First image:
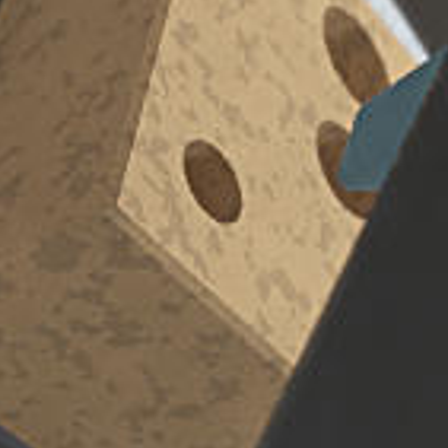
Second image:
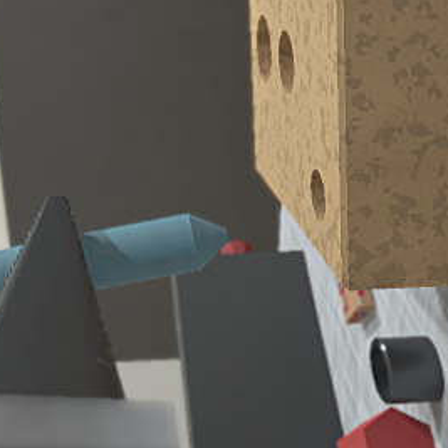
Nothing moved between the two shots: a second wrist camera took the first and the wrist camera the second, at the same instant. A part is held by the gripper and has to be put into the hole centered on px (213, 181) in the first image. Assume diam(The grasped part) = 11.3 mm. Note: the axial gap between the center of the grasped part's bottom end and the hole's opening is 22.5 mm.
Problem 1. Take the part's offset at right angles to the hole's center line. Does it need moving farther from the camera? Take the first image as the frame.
Yes.

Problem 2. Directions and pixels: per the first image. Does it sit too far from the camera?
No.

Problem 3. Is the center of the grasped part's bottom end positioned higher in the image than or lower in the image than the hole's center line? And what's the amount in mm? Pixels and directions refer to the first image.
lower, 6.6 mm

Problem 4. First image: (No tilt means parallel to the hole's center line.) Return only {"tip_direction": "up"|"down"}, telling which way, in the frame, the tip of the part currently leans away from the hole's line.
{"tip_direction": "down"}

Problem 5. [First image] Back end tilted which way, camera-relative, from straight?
Toward the camera.

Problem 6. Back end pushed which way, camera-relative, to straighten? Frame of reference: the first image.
Away from the camera.
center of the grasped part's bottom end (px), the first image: (345, 179)
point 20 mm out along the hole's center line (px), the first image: (347, 115)
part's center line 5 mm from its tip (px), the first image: (378, 156)
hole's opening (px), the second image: (317, 195)
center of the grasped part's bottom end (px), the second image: (227, 235)
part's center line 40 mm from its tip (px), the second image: (35, 271)
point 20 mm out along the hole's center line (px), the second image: (227, 200)
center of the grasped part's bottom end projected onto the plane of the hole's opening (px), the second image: (338, 229)
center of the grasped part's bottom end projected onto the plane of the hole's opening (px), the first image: (182, 257)

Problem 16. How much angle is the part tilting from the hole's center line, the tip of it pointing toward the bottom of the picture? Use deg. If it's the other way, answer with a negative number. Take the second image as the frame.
-7.6
